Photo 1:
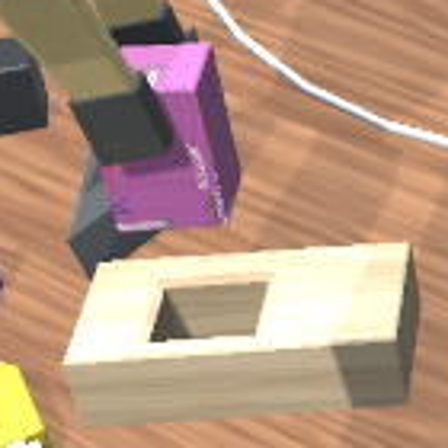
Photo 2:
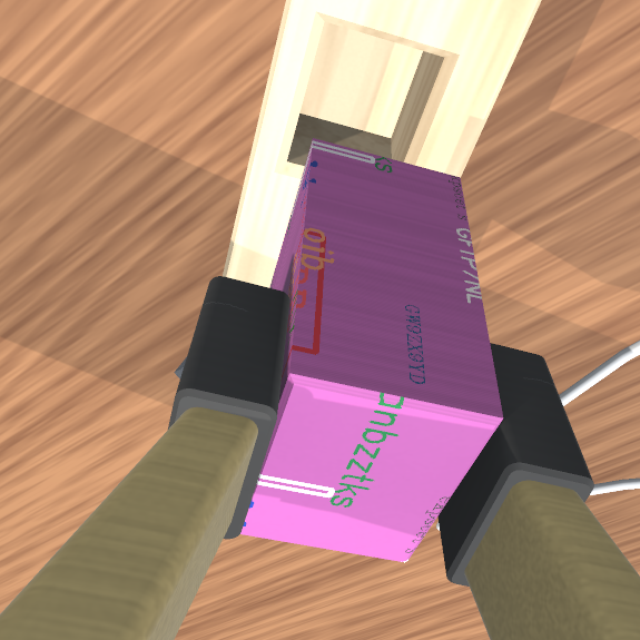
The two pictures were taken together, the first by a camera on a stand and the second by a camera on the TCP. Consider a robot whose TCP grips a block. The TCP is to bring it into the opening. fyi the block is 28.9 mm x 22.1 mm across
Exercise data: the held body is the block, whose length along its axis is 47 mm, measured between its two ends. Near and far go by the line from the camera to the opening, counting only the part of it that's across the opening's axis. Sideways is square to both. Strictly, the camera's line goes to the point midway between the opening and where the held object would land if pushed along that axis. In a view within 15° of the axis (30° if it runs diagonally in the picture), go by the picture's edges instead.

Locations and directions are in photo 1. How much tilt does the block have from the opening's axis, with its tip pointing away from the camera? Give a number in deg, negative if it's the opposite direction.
0
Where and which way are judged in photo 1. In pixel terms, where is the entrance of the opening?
(208,306)
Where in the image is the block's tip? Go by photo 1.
(182,204)
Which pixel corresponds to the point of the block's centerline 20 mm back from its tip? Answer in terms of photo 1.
(167,147)
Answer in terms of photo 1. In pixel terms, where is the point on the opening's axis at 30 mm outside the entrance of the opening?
(187,227)
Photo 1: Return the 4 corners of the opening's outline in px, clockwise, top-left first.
(163,283), (267,276), (254,330), (146,338)
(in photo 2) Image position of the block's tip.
(358,234)
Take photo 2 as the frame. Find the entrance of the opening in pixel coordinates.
(361,117)
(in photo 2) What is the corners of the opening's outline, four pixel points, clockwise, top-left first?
(324,25), (445,61), (393,194), (285,166)
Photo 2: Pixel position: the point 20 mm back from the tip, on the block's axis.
(357,321)
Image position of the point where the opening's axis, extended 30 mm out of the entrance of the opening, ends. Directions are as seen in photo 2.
(359,203)
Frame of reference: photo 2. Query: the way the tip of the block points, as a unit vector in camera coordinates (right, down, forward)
[0.02, -0.67, 0.74]
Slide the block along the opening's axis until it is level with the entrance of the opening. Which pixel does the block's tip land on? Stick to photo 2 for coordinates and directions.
(361,118)
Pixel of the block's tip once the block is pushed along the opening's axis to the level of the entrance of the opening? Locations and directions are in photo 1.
(209,306)
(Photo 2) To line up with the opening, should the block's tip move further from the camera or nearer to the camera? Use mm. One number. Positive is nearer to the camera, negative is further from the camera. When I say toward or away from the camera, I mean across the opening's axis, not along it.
0.3
